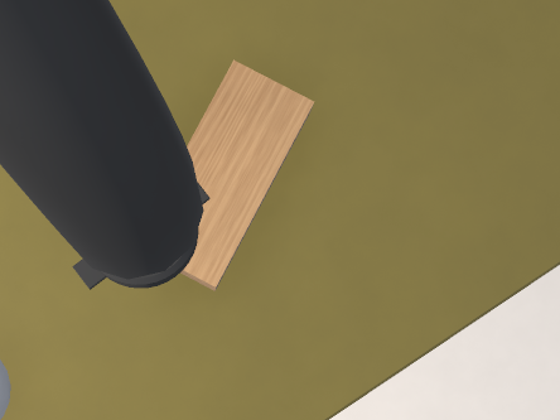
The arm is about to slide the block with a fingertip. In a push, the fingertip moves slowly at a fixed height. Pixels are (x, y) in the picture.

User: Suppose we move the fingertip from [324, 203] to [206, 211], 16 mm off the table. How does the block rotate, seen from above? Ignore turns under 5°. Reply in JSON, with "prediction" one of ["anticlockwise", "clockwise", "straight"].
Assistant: {"prediction": "clockwise"}

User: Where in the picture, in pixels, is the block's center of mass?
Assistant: [224, 177]

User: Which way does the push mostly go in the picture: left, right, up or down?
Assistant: left
